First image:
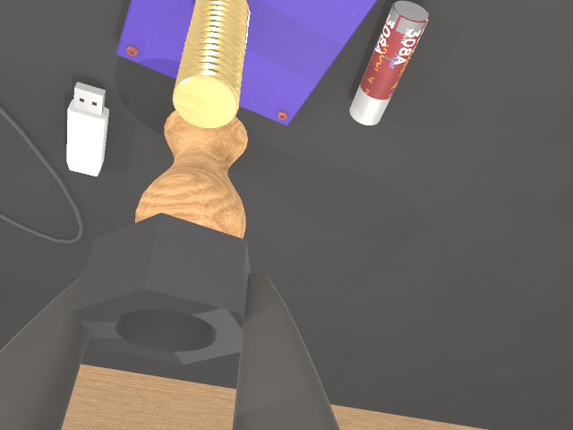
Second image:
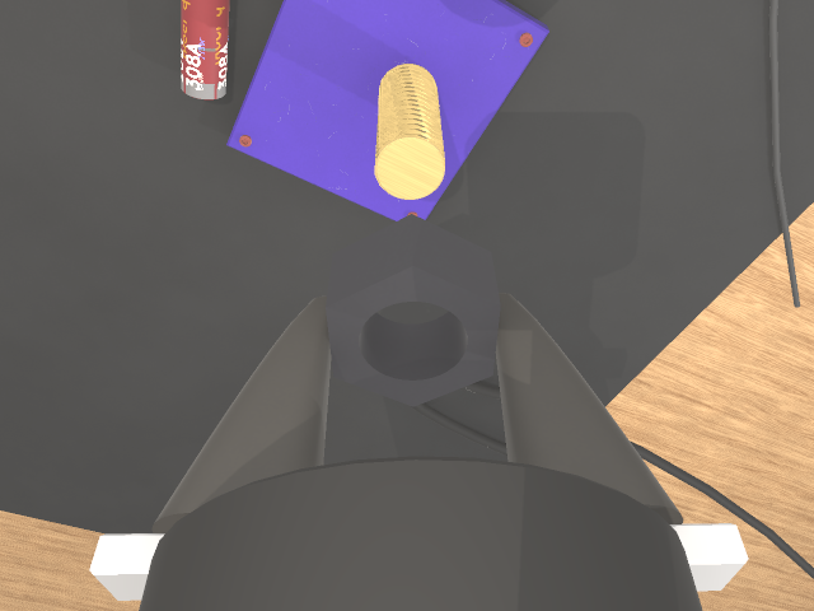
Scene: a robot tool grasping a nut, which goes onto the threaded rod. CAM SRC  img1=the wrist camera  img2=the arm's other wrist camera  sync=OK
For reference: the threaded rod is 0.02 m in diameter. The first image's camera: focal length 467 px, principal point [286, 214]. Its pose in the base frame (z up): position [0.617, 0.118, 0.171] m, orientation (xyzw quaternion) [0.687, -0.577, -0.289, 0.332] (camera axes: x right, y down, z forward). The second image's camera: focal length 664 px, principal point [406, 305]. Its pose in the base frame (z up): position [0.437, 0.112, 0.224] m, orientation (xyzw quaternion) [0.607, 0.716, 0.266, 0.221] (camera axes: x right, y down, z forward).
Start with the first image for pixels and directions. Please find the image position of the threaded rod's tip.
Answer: [205, 104]
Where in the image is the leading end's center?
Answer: [179, 261]
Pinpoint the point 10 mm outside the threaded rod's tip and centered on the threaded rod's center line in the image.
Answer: [201, 127]
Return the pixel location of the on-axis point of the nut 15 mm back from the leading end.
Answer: [168, 323]
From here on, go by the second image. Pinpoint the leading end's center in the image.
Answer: [412, 287]
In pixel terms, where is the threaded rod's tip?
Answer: [410, 170]
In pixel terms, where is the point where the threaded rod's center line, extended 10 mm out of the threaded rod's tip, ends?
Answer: [410, 189]
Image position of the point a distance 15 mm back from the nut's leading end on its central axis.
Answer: [413, 335]
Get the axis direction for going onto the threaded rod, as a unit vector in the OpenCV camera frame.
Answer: [-0.01, -0.65, 0.76]
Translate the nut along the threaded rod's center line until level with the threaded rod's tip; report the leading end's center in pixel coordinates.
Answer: [409, 165]
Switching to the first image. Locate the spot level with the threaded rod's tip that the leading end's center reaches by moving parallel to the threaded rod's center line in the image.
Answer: [206, 109]
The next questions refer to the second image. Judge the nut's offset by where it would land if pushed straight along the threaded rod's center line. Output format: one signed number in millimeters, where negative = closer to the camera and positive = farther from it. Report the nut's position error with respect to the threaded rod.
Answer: -1.7
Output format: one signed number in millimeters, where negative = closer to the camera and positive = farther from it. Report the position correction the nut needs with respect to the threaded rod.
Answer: 1.7
